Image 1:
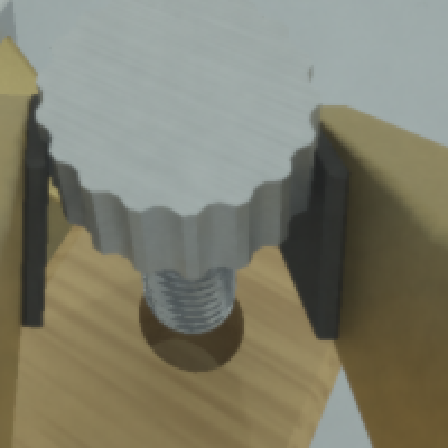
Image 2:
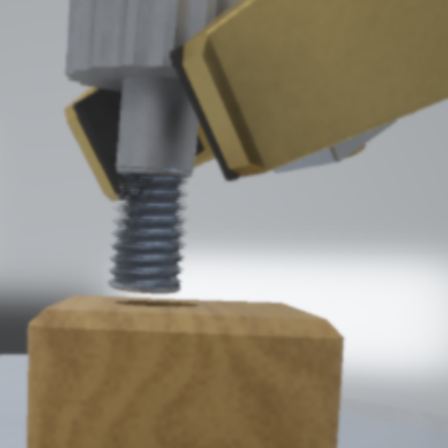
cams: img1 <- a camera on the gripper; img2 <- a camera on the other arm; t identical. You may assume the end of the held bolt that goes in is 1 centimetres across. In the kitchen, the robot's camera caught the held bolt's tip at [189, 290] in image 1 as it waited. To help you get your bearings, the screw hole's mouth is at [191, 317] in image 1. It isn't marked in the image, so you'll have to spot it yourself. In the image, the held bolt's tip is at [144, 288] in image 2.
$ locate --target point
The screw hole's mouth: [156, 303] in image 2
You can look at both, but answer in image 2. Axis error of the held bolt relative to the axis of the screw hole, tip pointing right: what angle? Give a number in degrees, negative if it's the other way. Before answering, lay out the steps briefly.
Tip at [144, 288]
30 mm back along its center line: [165, 44]
If it were straight, that would be at [153, 50]
The difference has a component of 12.5 px right
At about 8.12 px/mm, that's 12.5 / 8.12 = 1.5 mm
Its back end leans asin(1.5 / 30) = 3° that way, so its tip points left
So: -3

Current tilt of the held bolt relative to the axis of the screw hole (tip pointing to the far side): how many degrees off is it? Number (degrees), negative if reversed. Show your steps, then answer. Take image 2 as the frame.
If it were straight, the held bolt would be seen about 87° from end-on
It's seen about 82° from end-on
Its back end leans 87 - 82 = 5° to the near side, so its tip points to the far side
So: +5

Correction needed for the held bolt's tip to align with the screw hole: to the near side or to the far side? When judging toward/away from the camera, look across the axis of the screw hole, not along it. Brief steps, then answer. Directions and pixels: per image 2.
Image 2: tip at [144, 288], screw hole at [156, 303]
Image 1: tip at [189, 290], screw hole at [191, 317]
Let g be the gap along the axis, d the offset away from image 2's camera, and s the offset to the right in image 2
s ≈ -1.6 mm
In image 2 it looks 1.9 mm out along the axis: 1.0 g + 0.07 d = 1.9
In image 1 it looks -0.6 mm across the axis (right is positive): 0.96 d - 0.28 s = -0.6
Solving: g = 2.0 mm, d = -1.1 mm
So: Far side
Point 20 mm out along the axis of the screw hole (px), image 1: [207, 218]
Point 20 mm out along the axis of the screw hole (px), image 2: [162, 149]
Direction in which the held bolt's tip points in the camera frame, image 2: [-0.07, 0.98, 0.21]
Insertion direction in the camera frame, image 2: [-0.03, 0.99, 0.11]
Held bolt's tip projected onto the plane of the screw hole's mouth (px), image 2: [143, 303]
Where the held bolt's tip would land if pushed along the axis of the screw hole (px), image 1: [188, 299]

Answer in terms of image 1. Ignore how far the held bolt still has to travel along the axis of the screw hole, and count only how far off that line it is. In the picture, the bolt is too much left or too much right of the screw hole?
Too much left

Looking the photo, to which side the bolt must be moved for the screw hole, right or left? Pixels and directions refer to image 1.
Right

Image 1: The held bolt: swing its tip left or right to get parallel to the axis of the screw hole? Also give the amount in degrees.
6 degrees left

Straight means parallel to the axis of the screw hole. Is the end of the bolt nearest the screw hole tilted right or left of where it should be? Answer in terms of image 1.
right
